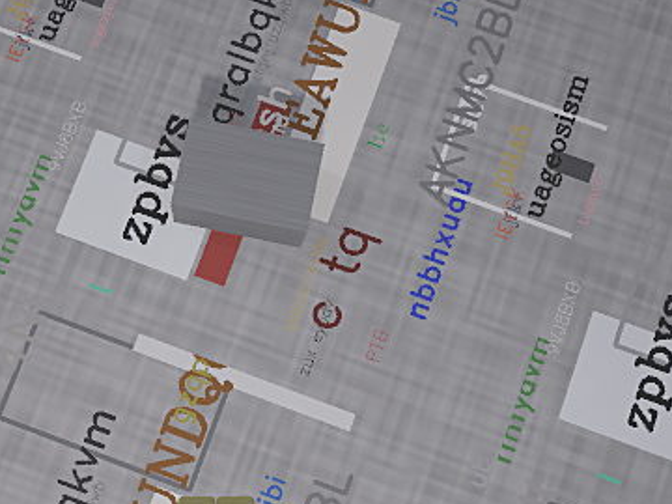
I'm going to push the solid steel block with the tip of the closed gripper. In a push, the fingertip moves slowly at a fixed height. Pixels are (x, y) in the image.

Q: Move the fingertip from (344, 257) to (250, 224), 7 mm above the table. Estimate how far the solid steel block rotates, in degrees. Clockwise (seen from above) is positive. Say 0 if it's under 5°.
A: 27
